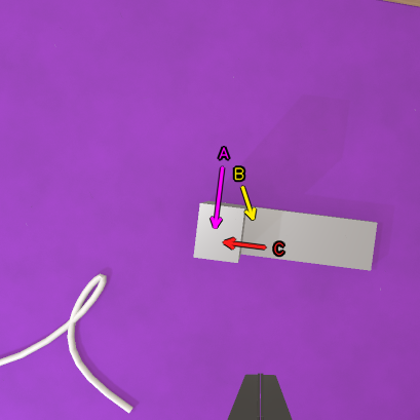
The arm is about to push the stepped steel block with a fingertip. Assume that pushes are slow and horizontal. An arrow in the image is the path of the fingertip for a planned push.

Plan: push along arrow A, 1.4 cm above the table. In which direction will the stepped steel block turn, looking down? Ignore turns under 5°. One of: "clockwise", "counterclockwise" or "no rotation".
counterclockwise
